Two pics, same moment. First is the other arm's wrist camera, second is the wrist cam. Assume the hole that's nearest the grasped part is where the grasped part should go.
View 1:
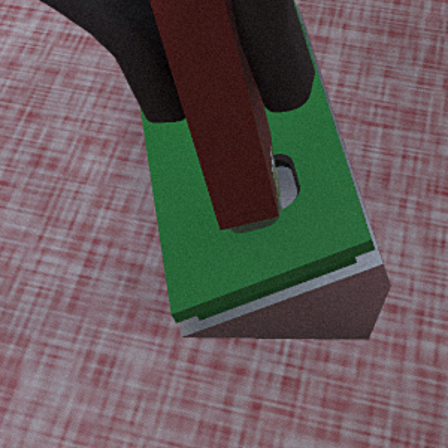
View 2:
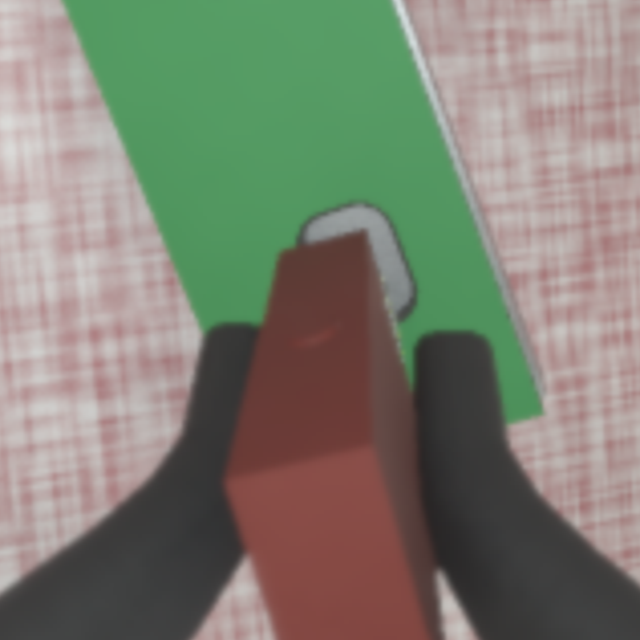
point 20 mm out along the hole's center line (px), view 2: x=334, y=332
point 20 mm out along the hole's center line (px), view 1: x=228, y=105

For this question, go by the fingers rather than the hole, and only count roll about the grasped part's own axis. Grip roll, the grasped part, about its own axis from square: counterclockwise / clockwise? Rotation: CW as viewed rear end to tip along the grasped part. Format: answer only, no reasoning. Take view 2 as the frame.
counterclockwise
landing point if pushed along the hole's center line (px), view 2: x=350, y=313
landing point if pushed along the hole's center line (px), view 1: x=254, y=208

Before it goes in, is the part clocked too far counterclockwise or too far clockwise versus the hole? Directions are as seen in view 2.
clockwise

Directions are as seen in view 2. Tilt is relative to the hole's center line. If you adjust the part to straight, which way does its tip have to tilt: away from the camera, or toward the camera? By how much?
Toward the camera, 4.1 degrees

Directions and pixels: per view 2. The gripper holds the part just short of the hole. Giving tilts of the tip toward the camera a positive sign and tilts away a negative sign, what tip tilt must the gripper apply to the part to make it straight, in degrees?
+4.1°

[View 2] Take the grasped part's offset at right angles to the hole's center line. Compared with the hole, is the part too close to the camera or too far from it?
Too far

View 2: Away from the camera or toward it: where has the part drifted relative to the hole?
Away from it
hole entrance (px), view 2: x=356, y=270

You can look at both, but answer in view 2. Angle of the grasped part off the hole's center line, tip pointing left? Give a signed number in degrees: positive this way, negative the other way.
5.4
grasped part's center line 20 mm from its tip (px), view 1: x=229, y=119
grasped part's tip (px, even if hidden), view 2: x=349, y=316
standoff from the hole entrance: 0.7 mm
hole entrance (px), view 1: x=264, y=186
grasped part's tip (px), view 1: x=252, y=205
